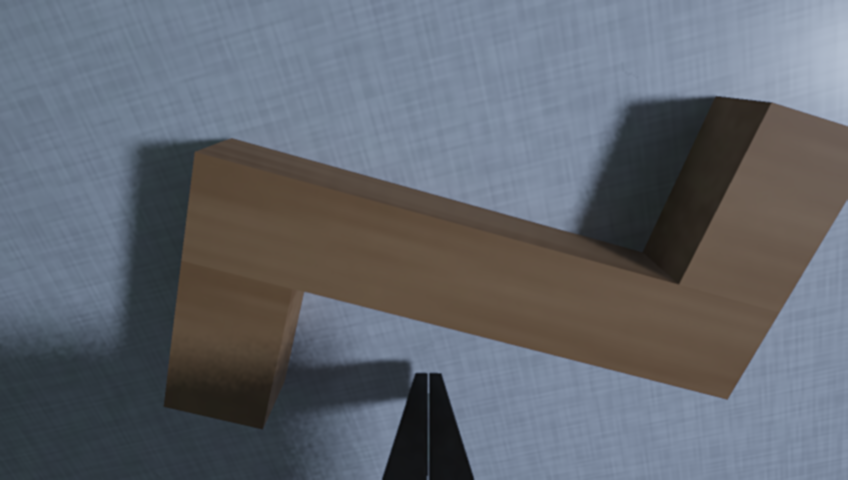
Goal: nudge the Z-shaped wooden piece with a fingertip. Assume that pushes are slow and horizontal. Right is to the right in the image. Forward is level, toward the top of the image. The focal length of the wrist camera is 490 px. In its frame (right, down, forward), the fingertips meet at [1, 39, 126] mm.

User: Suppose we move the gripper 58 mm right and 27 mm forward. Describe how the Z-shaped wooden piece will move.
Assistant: It slides, and turns counterclockwise by about 15° (seen from above).
